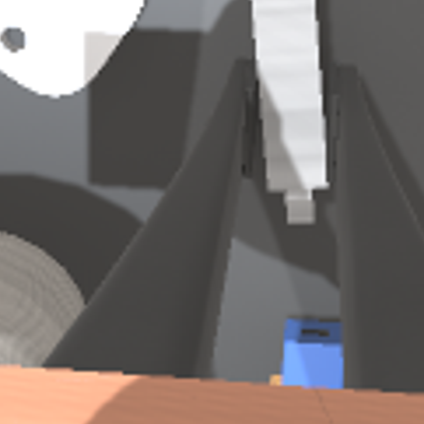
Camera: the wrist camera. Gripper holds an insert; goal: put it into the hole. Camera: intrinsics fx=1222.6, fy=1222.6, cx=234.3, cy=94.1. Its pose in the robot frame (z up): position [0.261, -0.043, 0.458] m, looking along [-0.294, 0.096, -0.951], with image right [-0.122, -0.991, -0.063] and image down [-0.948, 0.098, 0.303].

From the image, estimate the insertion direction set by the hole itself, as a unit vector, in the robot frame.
[-0.99, 0.16, 0.00]
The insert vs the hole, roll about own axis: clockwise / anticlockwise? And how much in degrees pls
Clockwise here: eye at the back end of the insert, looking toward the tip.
Hard to tell from this view: somewhere between 19 degrees clockwise and 43 degrees anticlockwise. I'd look again from closer, or from another side.
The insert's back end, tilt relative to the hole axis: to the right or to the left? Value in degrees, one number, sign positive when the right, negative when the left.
-7
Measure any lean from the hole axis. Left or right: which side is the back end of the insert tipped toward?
Left
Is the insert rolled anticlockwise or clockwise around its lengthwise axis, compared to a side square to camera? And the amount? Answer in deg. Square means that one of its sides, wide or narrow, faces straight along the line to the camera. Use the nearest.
Can't tell exactly from this view: probably between 45 degrees clockwise and 17 degrees anticlockwise. I'd look again from closer, or from another side.
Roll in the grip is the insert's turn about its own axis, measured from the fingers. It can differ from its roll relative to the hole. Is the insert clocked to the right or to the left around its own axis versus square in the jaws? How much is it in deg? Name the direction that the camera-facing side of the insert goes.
Hard to tell from this view: probably between 9 degrees left and 53 degrees right. I'd look again from closer, or from another side.
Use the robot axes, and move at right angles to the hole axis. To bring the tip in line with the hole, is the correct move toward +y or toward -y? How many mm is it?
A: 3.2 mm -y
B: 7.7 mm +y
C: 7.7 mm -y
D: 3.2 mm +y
A
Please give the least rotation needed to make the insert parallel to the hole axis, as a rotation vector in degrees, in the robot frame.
[0, 0, -7]
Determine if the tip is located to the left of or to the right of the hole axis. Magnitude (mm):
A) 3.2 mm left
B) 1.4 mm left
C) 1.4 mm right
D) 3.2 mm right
A
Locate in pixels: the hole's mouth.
(315, 332)
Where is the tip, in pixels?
(301, 220)
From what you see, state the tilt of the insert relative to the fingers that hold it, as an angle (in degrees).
90 degrees
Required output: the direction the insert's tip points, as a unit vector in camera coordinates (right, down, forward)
[0.09, 0.95, 0.30]
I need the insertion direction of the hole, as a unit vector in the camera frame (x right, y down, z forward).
[-0.04, 0.95, 0.31]
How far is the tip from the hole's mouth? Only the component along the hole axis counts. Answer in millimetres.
18.8 mm
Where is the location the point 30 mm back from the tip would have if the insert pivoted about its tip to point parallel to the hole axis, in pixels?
(312, 28)
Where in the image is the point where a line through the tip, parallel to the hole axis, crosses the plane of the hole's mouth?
(294, 331)
